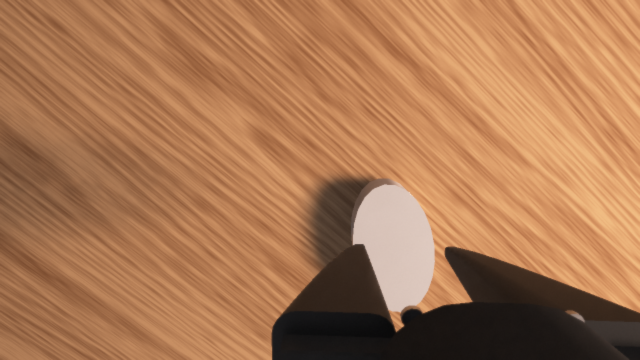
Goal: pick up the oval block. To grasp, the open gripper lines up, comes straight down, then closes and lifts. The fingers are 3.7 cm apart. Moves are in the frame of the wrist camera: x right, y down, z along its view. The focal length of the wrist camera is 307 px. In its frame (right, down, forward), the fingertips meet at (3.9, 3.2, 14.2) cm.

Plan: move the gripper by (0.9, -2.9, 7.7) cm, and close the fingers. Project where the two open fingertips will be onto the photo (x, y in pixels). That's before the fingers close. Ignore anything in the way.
(361, 184) and (413, 185)

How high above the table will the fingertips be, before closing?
1.6 cm

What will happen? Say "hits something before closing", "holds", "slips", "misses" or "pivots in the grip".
slips
